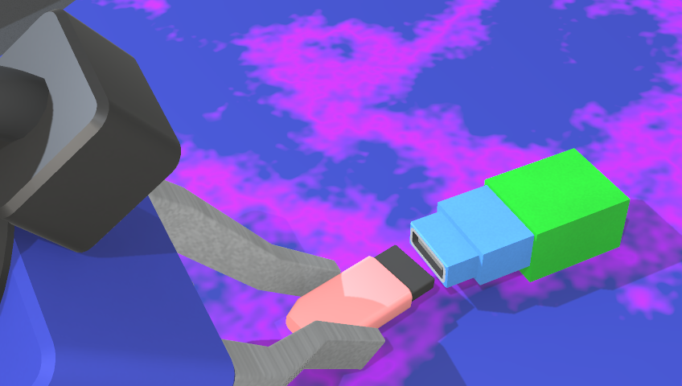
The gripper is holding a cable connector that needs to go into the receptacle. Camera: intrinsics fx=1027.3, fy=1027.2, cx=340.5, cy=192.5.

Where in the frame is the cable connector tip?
(414, 265)

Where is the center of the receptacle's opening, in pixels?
(427, 254)

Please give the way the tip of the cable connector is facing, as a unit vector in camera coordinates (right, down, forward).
[0.76, -0.42, 0.50]

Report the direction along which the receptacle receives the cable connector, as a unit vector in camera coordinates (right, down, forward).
[0.89, -0.30, 0.33]

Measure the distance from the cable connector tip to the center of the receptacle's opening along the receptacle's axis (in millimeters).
4.1 mm

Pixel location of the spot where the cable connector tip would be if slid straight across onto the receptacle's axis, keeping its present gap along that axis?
(415, 259)

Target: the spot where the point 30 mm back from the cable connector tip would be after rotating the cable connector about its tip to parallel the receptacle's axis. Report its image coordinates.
(324, 299)

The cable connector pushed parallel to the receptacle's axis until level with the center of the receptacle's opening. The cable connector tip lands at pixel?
(426, 261)

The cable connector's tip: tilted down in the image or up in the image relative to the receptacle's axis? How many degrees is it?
Up, 10°

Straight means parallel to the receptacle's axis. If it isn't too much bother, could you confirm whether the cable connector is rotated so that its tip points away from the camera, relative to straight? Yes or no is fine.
Yes

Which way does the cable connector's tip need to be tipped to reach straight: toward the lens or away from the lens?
Toward the lens, by 10°.

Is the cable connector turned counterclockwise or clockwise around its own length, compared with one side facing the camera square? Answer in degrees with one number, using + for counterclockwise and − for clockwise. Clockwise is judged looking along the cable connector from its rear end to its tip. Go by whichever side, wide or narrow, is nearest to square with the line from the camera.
30

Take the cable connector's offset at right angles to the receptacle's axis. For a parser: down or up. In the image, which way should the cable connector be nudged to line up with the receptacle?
up

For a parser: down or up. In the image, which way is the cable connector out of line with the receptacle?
down

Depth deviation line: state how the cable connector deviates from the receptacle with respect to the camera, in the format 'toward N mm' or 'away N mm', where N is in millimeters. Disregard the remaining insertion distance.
away 2.8 mm

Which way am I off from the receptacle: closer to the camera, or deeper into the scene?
Deeper into the scene.

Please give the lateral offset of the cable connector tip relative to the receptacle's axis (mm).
3.3 mm
